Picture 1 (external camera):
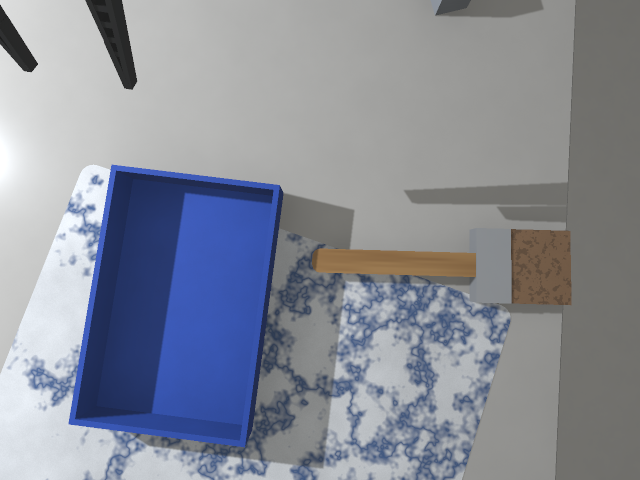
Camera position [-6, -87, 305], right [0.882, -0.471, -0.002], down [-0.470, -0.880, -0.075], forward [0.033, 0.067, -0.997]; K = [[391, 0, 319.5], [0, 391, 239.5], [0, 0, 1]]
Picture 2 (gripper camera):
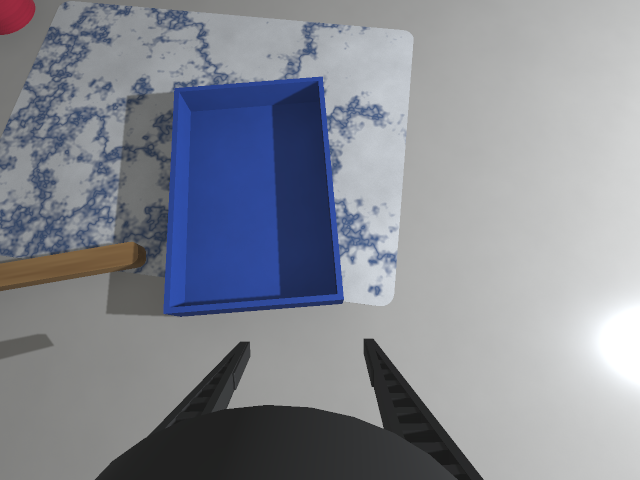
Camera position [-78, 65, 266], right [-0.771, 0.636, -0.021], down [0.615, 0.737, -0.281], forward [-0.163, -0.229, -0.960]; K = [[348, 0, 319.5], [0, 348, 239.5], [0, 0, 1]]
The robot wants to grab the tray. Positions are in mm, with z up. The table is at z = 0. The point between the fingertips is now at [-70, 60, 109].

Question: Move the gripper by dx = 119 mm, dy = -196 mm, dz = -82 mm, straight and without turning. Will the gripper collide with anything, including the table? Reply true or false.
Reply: false
